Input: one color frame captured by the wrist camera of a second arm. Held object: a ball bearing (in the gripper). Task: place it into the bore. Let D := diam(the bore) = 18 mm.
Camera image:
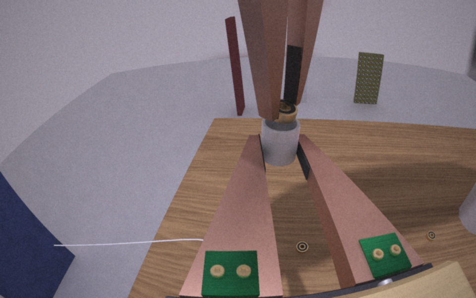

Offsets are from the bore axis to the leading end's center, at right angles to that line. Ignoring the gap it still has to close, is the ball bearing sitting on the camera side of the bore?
No
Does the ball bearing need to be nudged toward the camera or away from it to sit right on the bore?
Toward it
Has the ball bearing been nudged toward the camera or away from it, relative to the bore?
Away from it
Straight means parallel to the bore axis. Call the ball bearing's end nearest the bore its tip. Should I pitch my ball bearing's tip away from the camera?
No.
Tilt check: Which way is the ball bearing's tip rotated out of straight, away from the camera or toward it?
The tip is rotated 4° away from the camera.
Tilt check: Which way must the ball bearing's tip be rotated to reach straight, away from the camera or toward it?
The tip must be rotated 4° toward the camera.
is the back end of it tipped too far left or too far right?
right
